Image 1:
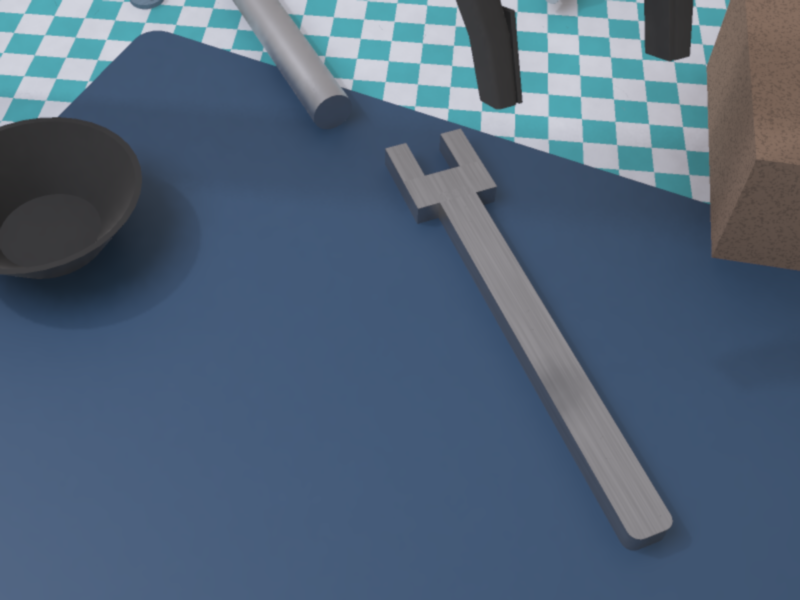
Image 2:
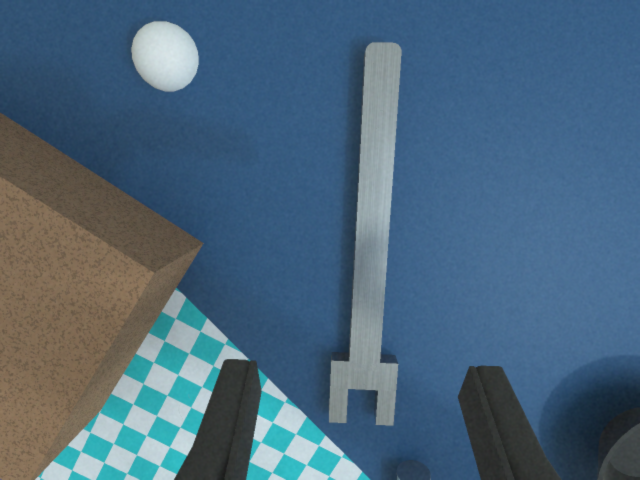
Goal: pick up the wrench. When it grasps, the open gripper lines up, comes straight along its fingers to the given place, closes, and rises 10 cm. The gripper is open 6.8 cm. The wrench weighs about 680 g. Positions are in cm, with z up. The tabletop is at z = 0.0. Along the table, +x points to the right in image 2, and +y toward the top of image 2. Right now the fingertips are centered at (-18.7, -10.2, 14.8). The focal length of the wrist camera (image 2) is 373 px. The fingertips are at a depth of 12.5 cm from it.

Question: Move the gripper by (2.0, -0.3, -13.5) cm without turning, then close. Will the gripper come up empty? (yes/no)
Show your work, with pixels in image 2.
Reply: Open fingertips: (326, 272) and (425, 274)
Their height above the table: 1.3 cm
Way in: clear.
The fingers overlap it by 0.4 cm from their tips.
Width at the pads: 2.1 cm
Once gripped, the pads press on it head-on.
Weight: about 680 g
Center of mass: (369, 267)
The pads can hold that.
Answer: no

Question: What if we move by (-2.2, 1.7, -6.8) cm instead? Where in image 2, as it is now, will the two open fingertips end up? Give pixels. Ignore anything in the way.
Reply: (241, 271) and (374, 274)

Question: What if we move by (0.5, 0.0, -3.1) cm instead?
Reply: (285, 335) and (450, 339)

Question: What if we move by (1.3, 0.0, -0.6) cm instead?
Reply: (299, 367) and (494, 372)

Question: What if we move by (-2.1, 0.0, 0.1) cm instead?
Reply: (196, 376) and (399, 382)

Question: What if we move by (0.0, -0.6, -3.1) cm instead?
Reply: (274, 349) and (436, 353)

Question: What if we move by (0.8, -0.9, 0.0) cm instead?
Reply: (284, 400) and (485, 406)
